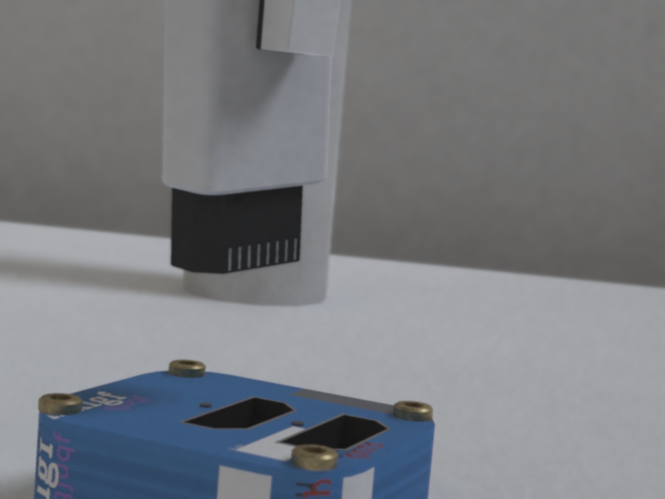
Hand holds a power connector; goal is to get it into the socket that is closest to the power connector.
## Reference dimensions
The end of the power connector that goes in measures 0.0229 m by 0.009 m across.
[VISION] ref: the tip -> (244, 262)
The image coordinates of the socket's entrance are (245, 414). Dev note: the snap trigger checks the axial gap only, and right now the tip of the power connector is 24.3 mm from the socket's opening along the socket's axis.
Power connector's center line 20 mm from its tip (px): (248, 139)
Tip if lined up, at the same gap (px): (257, 265)
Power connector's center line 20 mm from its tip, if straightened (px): (253, 138)

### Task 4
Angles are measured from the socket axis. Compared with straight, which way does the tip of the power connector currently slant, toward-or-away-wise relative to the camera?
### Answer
Away from the camera

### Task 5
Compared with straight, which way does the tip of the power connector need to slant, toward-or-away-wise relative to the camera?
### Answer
Toward the camera

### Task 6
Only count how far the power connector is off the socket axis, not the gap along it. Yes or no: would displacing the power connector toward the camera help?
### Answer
Yes

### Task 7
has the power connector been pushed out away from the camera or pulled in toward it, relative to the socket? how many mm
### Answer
pushed out away from the camera, 2.4 mm

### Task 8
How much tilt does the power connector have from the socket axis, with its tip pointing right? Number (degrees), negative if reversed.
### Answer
+3

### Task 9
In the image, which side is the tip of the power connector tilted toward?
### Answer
Right

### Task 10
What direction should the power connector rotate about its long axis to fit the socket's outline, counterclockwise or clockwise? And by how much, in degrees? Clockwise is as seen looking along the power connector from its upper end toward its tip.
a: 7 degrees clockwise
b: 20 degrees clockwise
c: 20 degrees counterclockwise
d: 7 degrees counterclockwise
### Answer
c

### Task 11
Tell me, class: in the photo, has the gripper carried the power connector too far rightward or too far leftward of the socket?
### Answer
It has carried it too far leftward.
